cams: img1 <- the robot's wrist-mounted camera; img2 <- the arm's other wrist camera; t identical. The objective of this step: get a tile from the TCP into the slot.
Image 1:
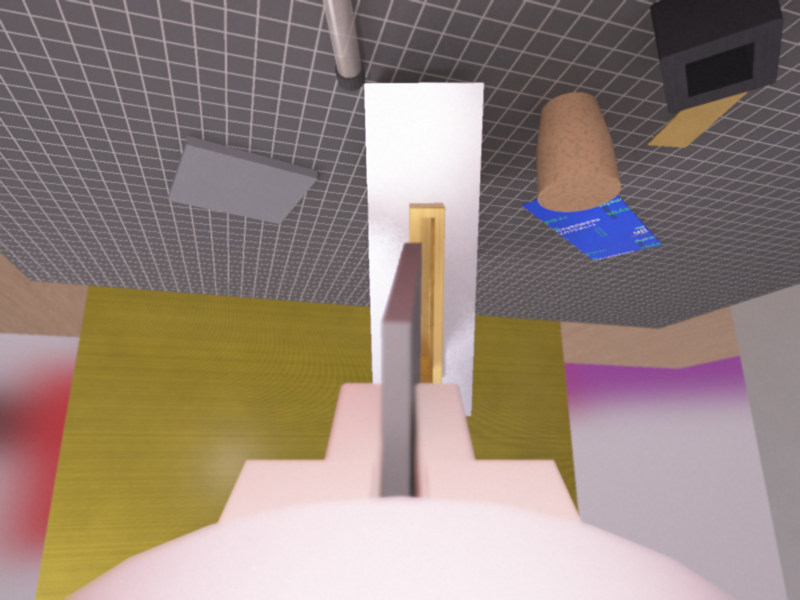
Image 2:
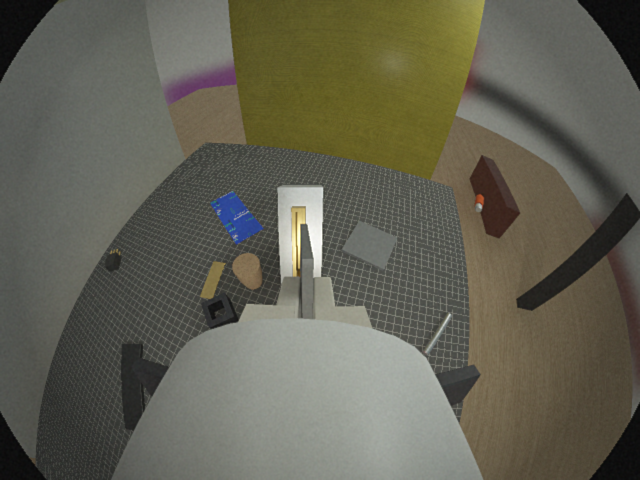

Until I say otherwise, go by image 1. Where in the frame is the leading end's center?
[412, 349]

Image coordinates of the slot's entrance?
[426, 305]

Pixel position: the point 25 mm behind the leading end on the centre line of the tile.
[407, 390]

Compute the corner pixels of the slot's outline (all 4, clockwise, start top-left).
[419, 217], [435, 217], [433, 383], [419, 384]

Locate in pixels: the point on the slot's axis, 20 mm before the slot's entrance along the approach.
[429, 324]

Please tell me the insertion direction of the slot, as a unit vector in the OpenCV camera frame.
[0.00, -0.31, 0.95]

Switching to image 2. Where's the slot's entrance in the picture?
[298, 247]

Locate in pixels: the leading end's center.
[303, 266]

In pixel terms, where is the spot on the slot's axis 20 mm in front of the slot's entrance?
[297, 255]

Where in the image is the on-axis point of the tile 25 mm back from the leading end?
[304, 283]

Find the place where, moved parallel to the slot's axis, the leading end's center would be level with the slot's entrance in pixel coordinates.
[305, 247]

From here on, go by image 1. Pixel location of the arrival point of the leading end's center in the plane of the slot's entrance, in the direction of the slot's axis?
[409, 304]

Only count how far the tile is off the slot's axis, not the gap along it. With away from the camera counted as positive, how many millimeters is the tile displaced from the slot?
-0.9 mm

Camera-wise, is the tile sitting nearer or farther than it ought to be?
nearer

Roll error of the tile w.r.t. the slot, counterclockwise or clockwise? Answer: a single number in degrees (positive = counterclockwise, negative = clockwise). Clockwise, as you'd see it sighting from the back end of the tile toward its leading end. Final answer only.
0

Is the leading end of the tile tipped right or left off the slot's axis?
right

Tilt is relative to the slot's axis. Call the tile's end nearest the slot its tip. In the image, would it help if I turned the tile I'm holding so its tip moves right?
No

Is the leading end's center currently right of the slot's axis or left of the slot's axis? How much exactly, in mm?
6.0 mm left

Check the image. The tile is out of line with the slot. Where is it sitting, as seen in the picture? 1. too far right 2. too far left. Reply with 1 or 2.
2
